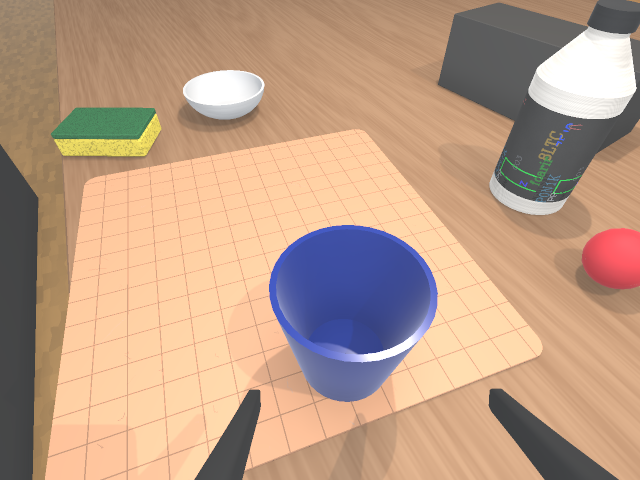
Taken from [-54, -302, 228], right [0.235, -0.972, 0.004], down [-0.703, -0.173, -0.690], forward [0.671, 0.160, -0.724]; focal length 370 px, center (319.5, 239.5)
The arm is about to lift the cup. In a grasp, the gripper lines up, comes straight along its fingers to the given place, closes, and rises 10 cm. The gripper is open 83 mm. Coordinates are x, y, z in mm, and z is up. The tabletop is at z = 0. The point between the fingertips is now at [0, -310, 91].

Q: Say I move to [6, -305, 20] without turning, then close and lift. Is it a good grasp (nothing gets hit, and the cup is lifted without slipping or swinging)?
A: No
